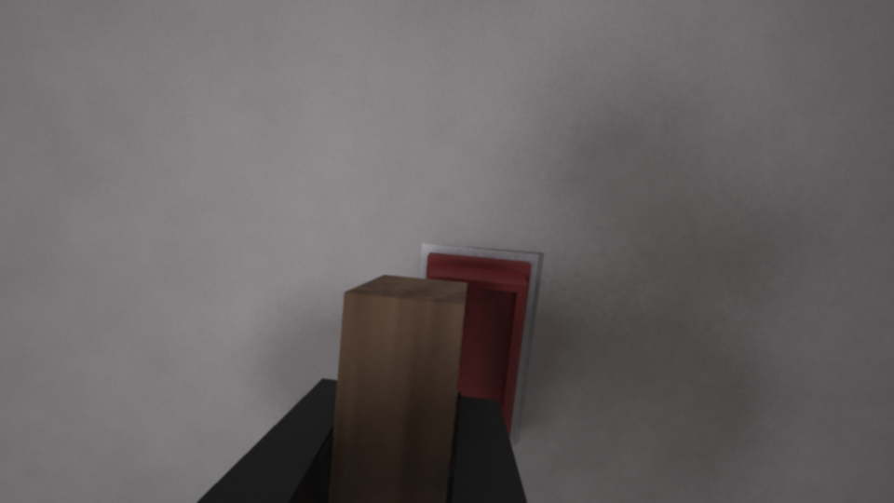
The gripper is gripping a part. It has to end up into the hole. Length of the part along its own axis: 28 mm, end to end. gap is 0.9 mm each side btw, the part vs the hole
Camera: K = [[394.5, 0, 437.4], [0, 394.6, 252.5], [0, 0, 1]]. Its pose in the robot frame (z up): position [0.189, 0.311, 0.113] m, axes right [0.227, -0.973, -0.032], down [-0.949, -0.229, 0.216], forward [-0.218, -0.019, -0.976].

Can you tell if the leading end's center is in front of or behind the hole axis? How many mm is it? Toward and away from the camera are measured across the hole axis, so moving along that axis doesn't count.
in front, 5.5 mm
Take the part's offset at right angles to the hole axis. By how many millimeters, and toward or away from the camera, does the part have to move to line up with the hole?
5.5 mm away from the camera.
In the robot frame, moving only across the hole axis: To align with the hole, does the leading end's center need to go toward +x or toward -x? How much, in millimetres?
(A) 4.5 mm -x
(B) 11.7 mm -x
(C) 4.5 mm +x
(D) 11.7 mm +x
A
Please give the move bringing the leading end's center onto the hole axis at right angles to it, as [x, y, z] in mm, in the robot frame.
[-4.5, -12.4, 0.9]
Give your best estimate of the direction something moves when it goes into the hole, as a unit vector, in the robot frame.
[0.01, -0.07, -1.00]
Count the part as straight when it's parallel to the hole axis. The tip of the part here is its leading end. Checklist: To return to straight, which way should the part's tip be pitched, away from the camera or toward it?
The tip should be pitched 9.8° toward the camera.
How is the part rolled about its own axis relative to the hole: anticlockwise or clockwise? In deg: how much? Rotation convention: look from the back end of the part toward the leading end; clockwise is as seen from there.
0.0°
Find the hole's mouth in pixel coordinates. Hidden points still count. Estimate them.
(468, 377)
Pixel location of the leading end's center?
(415, 386)
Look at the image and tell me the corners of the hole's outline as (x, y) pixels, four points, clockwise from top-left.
(437, 284), (517, 292), (496, 463), (424, 453)
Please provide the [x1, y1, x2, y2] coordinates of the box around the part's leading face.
[366, 274, 467, 496]
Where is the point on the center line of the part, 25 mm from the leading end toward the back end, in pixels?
(393, 445)
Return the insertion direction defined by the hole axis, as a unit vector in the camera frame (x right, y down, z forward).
[0.11, -0.21, 0.97]
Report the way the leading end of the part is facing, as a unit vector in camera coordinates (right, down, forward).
[0.09, -0.04, 1.00]
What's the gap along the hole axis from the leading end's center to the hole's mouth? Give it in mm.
17.5 mm
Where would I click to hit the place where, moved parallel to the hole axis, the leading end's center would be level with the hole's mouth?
(426, 350)
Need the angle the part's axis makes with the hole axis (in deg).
9.8°
